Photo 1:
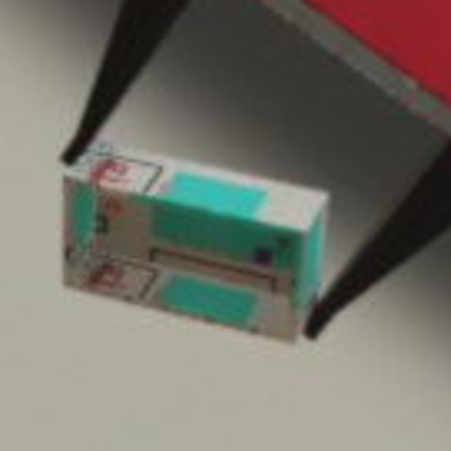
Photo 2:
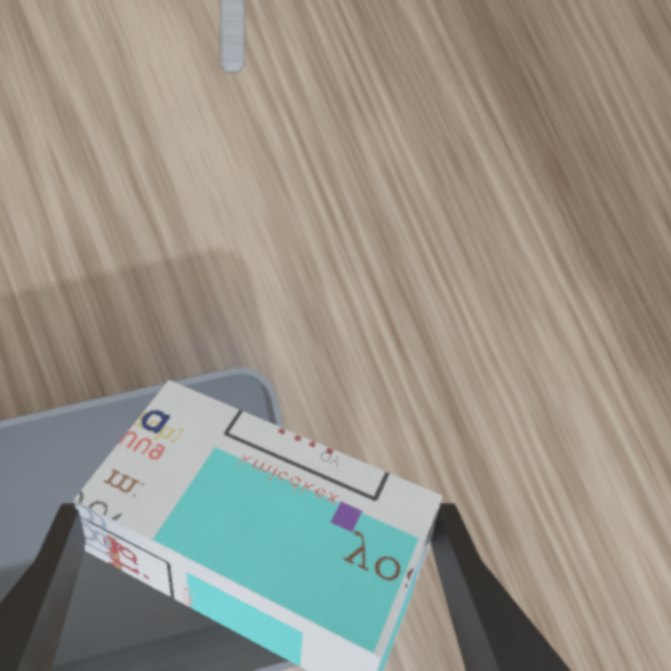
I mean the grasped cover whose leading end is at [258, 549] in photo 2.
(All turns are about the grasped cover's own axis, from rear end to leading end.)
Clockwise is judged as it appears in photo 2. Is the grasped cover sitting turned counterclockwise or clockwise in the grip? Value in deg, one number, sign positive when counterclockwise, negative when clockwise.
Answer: -28
